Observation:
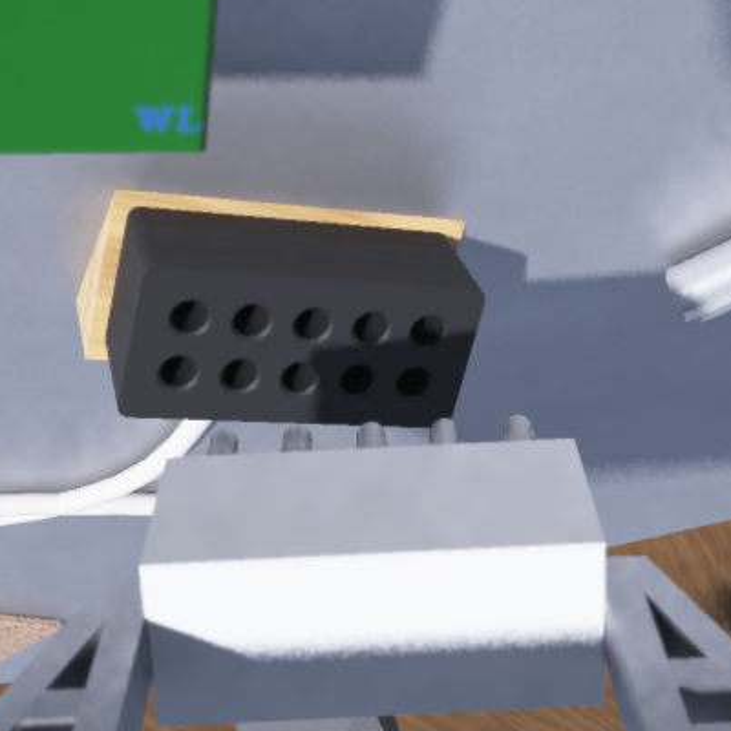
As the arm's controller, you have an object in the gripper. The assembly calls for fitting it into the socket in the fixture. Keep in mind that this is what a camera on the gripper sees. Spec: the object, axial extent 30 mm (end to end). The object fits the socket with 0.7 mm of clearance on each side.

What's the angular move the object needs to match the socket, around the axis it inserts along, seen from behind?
15 degrees clockwise

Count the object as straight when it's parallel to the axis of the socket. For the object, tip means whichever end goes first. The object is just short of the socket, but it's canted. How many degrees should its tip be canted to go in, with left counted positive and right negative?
+11°

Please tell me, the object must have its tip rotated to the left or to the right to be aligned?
To the left.

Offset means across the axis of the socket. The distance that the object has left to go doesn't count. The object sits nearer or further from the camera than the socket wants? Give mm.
Nearer, 3 mm.

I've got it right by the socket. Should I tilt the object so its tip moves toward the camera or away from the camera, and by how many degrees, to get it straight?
Tip toward the camera, 12°

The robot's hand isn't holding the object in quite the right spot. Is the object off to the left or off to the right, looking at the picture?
It's off to the right.

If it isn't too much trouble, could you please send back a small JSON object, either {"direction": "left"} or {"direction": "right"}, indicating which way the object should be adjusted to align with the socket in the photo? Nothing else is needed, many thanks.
{"direction": "left"}

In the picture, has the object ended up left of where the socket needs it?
No
